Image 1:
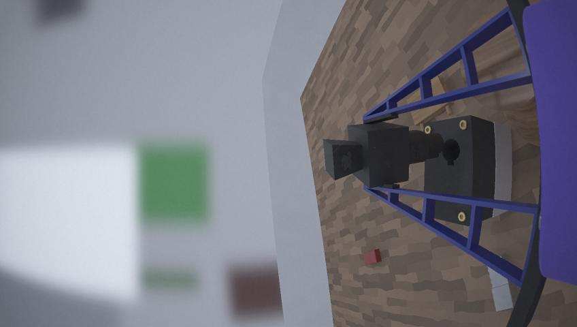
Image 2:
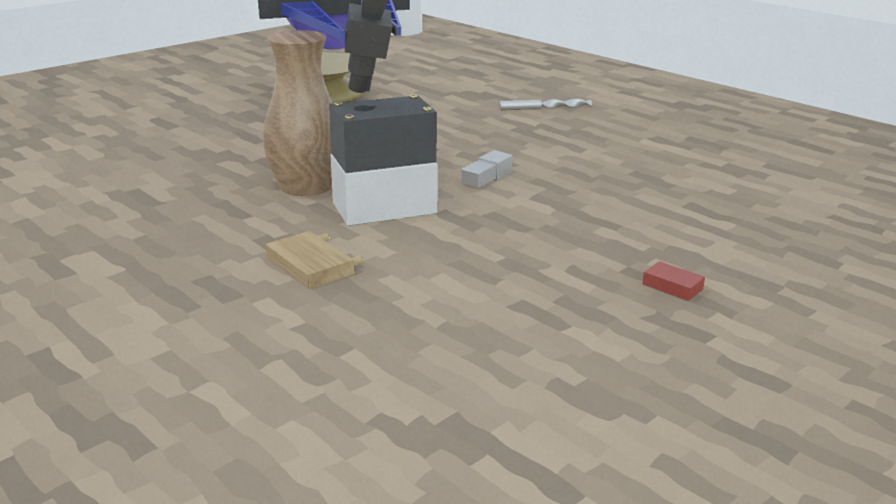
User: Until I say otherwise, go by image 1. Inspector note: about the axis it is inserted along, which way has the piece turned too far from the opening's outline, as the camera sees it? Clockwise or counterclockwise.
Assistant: clockwise
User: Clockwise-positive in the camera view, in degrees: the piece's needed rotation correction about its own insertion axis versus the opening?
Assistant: -13°
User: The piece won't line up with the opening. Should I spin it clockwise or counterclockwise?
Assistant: Spin it 13° counterclockwise.
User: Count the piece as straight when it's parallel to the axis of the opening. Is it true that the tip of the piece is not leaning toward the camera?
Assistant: No
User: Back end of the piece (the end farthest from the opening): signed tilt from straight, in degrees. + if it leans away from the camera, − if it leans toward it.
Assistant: 12°
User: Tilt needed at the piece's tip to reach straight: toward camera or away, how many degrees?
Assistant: Away, 12°
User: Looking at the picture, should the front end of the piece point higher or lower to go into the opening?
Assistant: lower
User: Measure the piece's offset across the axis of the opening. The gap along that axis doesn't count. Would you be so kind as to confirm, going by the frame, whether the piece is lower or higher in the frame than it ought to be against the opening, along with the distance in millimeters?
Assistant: Higher, 3.9 mm
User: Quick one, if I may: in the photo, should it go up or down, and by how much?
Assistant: Down, 3.9 mm
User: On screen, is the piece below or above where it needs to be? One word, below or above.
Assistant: above
